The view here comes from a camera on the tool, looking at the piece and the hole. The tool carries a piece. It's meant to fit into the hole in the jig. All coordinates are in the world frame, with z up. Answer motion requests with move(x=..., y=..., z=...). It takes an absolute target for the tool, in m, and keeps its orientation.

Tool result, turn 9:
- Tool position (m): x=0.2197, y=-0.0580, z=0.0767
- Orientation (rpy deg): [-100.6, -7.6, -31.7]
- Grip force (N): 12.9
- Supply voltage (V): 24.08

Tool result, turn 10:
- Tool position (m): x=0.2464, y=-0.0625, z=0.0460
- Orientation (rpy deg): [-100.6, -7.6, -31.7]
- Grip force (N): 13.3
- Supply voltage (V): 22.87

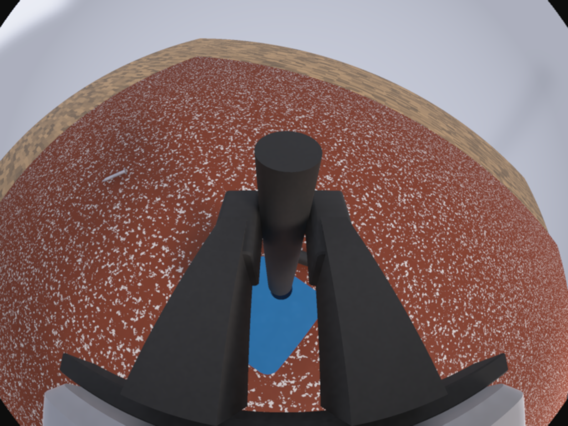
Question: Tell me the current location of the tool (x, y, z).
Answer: x=0.2464, y=-0.0625, z=0.0460

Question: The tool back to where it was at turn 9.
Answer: move(x=0.2197, y=-0.0580, z=0.0767)
